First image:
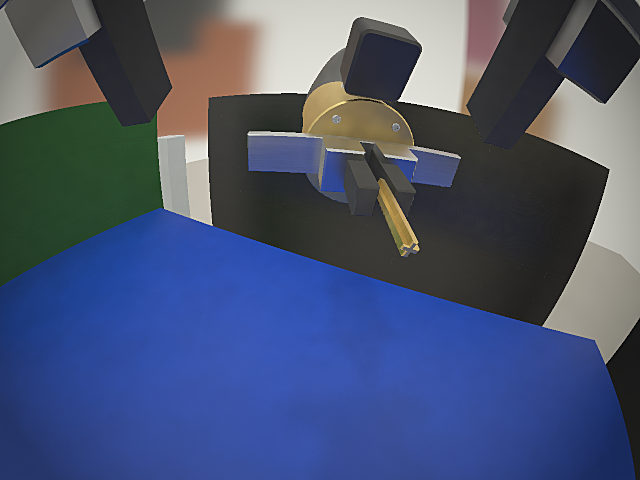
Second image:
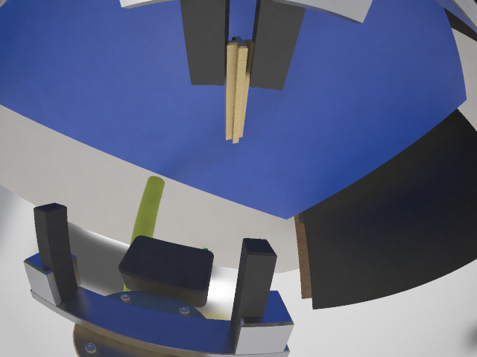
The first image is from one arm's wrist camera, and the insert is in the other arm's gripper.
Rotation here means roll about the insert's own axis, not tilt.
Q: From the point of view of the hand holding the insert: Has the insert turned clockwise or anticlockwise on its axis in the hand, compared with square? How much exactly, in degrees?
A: anticlockwise, 17.0°
